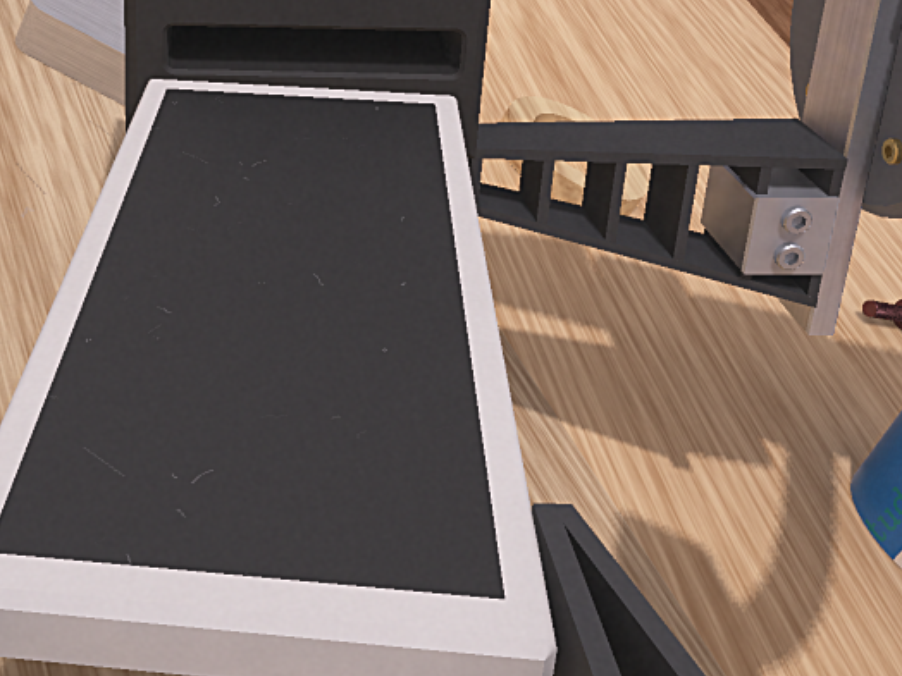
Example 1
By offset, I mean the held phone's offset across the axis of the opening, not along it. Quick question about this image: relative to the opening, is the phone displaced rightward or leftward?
It's displaced leftward.

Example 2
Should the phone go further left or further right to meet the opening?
right

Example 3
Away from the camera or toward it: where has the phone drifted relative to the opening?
Away from it

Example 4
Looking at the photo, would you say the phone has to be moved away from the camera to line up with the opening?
No

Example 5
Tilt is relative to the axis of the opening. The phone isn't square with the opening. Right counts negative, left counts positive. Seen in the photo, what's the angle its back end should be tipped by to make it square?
-6°

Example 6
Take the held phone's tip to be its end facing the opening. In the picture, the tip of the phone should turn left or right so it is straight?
left
